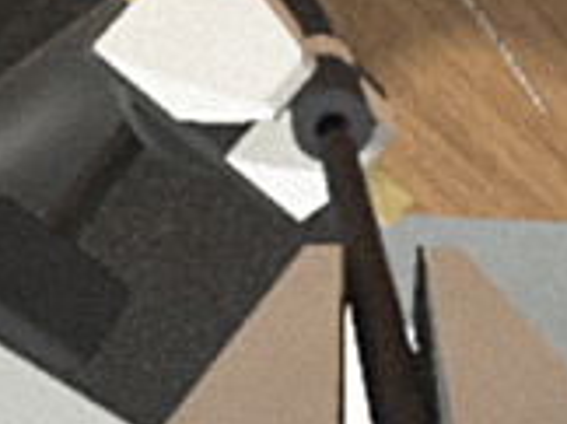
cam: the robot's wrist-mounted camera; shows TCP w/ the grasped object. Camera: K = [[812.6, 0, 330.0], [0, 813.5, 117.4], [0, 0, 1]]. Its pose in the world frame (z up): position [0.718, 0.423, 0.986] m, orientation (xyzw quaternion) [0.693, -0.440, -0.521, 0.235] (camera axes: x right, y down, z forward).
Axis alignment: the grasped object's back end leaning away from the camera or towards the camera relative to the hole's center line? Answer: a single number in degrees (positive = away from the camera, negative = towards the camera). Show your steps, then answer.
If it were straight, the grasped object would be seen about 27° from end-on
It's seen about 27° from end-on
Its back end leans 27 - 27 = 0°
So: 0
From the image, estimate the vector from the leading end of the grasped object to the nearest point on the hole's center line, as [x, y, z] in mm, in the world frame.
[-1.3, -1.1, 0.9]
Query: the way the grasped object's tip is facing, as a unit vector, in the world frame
[-0.70, 0.41, -0.59]
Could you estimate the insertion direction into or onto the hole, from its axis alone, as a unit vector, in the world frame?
[-0.70, 0.40, -0.59]
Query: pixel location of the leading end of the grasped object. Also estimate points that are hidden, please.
x=336, y=144
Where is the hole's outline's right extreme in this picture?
x=350, y=123
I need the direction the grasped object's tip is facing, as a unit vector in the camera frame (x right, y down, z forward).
[-0.09, -0.41, 0.91]
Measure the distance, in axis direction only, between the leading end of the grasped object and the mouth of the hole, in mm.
11.4 mm
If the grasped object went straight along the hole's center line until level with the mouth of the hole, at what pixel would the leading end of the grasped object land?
x=331, y=119
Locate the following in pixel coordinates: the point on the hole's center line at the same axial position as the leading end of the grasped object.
x=338, y=153
